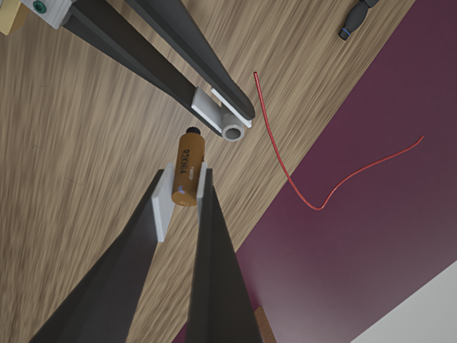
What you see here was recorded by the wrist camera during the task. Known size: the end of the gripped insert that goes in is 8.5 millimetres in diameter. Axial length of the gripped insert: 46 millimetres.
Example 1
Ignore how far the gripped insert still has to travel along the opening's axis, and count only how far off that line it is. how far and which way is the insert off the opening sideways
23.6 mm left
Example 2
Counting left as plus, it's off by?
23.6 mm
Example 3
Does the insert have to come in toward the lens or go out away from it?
out
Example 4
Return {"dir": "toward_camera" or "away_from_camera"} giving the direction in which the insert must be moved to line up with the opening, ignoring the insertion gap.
{"dir": "away_from_camera"}
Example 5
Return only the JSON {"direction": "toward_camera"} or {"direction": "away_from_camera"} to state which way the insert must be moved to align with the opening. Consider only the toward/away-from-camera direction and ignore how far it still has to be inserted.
{"direction": "away_from_camera"}
